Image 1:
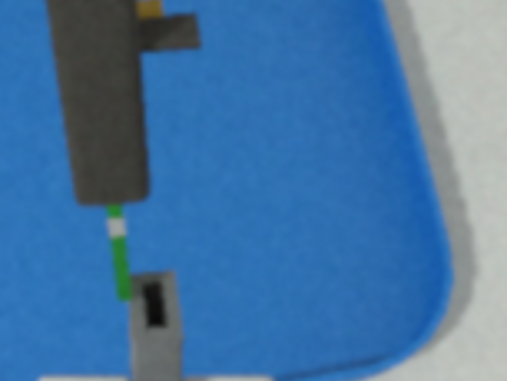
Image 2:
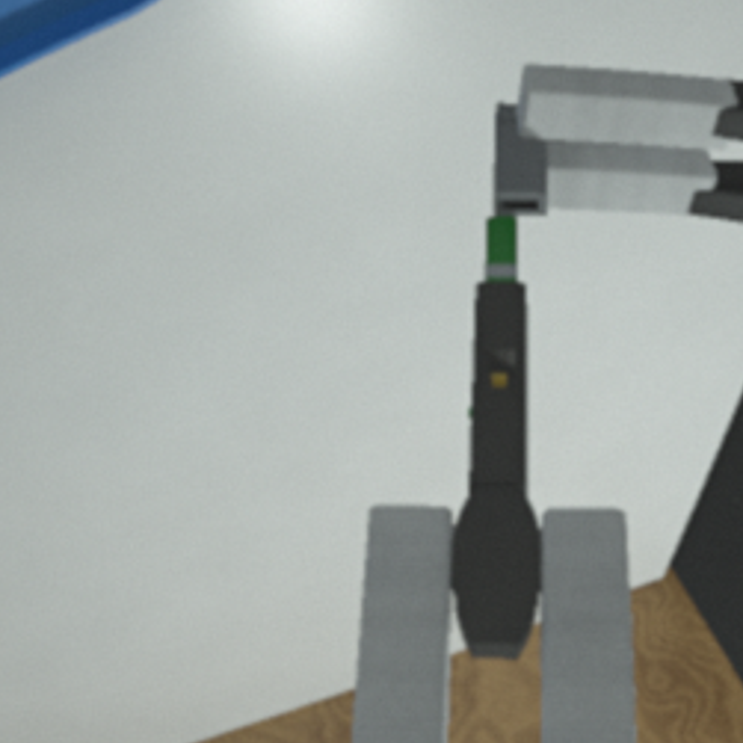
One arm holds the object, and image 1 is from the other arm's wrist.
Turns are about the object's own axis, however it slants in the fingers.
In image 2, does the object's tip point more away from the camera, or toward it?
away
